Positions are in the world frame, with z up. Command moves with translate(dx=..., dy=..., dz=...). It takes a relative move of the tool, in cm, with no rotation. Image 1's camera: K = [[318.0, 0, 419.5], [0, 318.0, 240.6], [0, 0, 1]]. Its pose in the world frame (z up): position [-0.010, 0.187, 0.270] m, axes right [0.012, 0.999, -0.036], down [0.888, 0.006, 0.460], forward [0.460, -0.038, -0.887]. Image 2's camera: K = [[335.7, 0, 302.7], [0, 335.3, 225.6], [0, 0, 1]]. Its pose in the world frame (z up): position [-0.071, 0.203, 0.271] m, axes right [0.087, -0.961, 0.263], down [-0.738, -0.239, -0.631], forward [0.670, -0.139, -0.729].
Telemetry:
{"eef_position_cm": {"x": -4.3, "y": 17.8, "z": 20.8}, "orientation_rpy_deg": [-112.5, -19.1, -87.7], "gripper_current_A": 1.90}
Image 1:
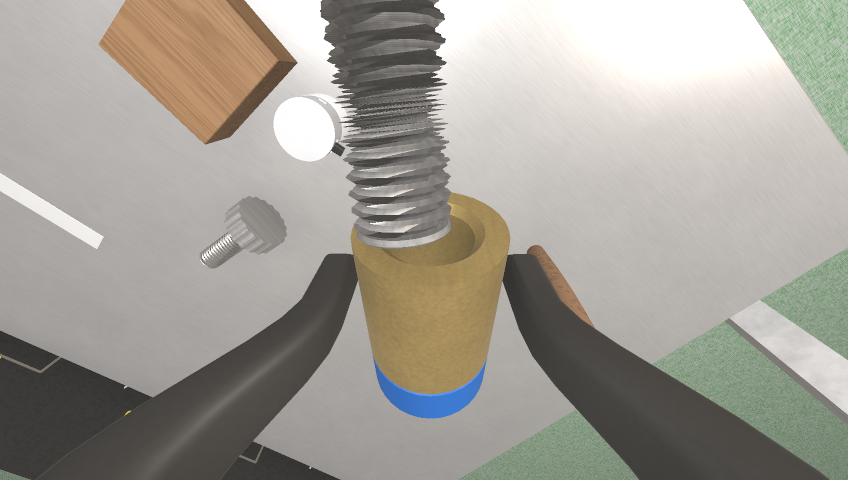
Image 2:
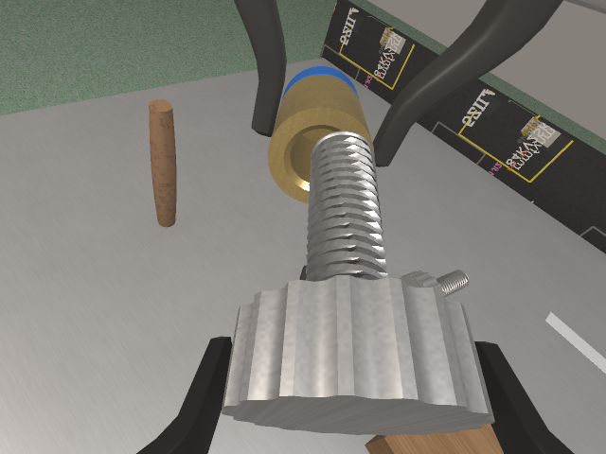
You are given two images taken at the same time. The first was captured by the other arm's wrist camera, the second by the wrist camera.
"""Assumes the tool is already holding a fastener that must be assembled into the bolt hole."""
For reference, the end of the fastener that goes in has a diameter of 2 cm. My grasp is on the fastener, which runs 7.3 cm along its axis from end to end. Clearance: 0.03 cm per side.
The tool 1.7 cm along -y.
translate(dx=0.0, dy=-1.7, dz=0.0)
